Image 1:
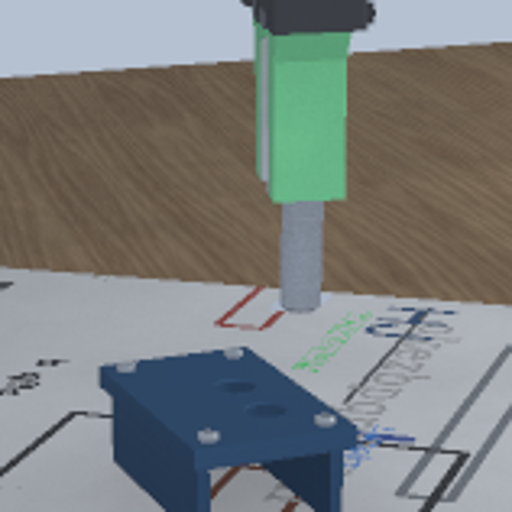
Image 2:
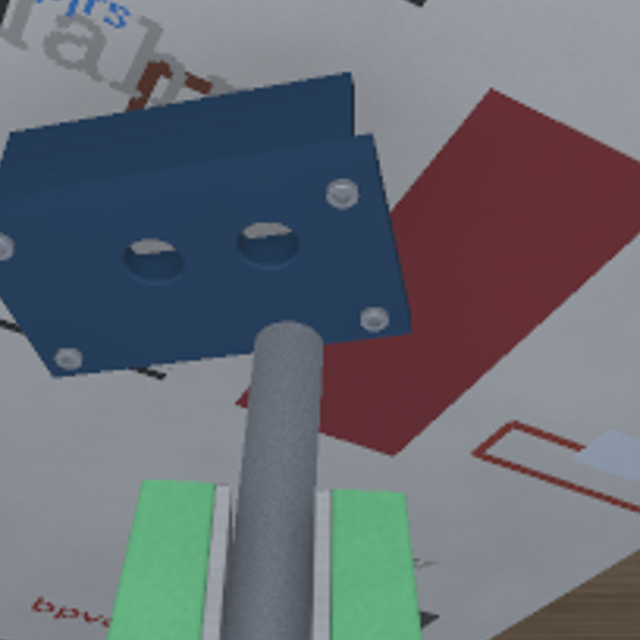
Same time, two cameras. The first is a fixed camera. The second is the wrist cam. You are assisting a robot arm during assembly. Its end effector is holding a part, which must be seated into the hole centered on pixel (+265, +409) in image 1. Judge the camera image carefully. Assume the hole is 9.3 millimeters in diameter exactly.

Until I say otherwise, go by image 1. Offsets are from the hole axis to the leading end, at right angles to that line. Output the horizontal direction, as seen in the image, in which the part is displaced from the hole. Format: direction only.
right

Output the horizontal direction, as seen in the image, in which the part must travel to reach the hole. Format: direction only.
left

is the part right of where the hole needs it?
yes

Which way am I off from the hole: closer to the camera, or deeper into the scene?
Closer to the camera.

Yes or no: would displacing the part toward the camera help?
No
